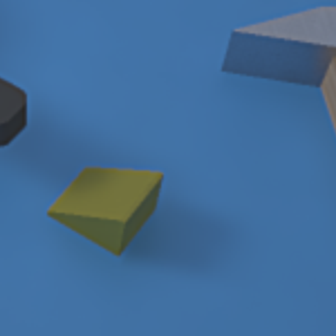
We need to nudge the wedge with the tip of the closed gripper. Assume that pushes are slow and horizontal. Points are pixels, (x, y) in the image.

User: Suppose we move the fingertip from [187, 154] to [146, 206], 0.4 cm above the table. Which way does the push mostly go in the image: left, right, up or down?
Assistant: down

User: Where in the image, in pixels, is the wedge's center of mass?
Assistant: [112, 205]

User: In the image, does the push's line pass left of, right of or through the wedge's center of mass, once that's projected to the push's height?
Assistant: Right of it

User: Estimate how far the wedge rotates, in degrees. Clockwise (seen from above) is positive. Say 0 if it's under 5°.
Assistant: 24
